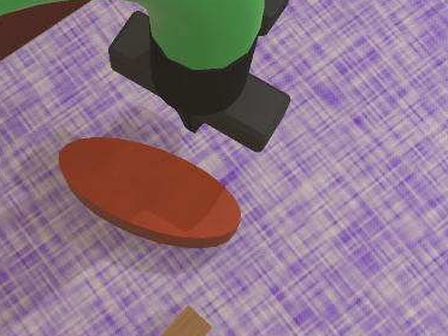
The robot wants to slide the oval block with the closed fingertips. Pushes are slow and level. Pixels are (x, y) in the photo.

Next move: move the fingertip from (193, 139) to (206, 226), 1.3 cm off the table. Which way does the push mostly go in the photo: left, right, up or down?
down

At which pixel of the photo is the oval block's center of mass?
(149, 193)

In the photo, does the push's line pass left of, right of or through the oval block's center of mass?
Right of it

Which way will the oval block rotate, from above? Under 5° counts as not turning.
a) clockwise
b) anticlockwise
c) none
a
